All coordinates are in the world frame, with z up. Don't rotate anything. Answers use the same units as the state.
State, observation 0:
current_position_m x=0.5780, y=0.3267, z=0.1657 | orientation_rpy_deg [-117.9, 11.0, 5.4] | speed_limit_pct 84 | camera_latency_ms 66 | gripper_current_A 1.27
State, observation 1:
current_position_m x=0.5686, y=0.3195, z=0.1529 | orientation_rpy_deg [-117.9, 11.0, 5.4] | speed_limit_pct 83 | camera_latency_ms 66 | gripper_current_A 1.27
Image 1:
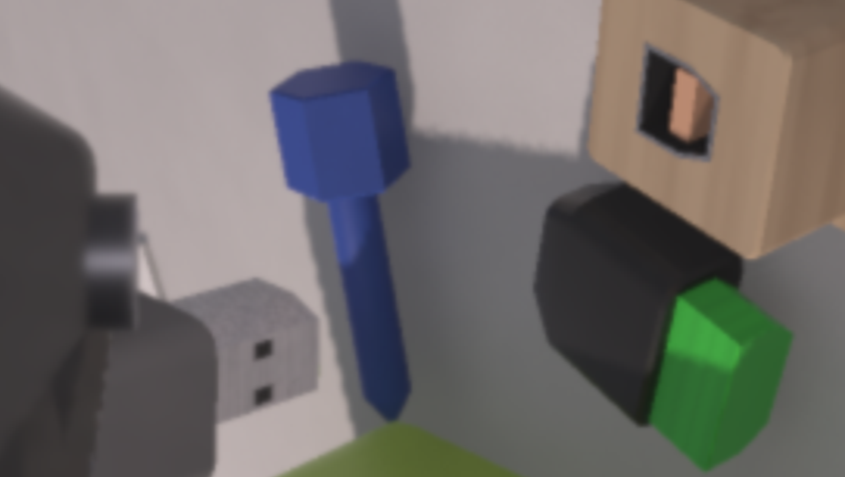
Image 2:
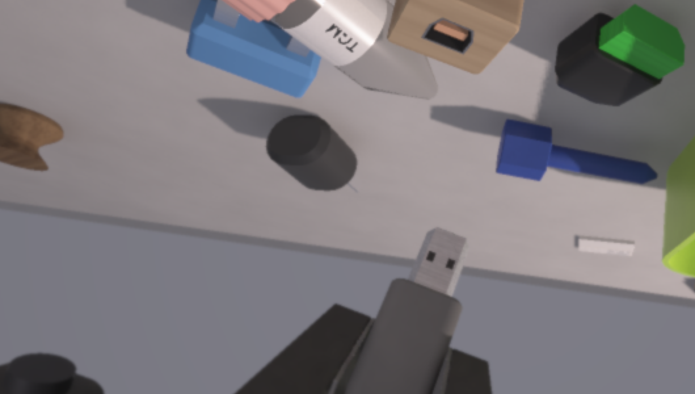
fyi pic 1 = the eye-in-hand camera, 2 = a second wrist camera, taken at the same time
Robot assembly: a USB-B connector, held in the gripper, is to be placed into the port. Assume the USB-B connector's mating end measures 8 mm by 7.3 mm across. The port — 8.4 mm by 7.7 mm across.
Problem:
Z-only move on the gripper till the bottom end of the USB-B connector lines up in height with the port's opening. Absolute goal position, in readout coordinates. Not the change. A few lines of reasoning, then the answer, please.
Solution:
Now at x=0.5686, y=0.3195, z=0.1529
Move by x=0.0000, y=0.0000, z=-0.0407
x: 0.5686 + 0.0000 = 0.5686
y: 0.3195 + 0.0000 = 0.3195
z: 0.1529 - 0.0407 = 0.1122
Answer: x=0.5686, y=0.3195, z=0.1122
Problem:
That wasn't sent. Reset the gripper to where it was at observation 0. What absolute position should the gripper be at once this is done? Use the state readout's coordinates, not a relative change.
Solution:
x=0.5780, y=0.3267, z=0.1657
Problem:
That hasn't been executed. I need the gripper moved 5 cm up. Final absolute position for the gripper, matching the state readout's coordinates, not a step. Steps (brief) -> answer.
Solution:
Now at x=0.5686, y=0.3195, z=0.1529
Move by x=0.0000, y=0.0000, z=0.0500
x: 0.5686 + 0.0000 = 0.5686
y: 0.3195 + 0.0000 = 0.3195
z: 0.1529 + 0.0500 = 0.2029
Answer: x=0.5686, y=0.3195, z=0.2029
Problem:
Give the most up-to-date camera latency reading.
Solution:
66 ms
